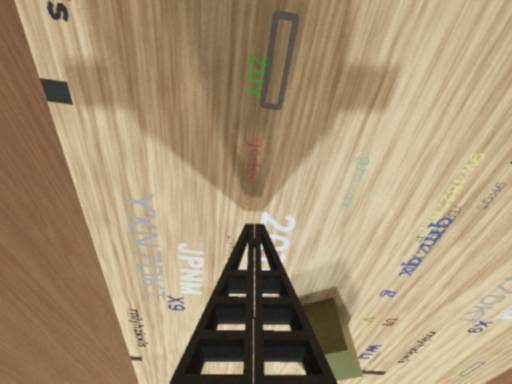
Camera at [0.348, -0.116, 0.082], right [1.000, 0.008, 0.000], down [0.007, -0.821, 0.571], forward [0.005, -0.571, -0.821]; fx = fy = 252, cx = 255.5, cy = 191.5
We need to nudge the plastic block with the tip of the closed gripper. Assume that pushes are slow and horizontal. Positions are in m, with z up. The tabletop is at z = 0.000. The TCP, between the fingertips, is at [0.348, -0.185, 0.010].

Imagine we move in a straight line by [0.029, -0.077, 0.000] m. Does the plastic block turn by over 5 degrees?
Yes
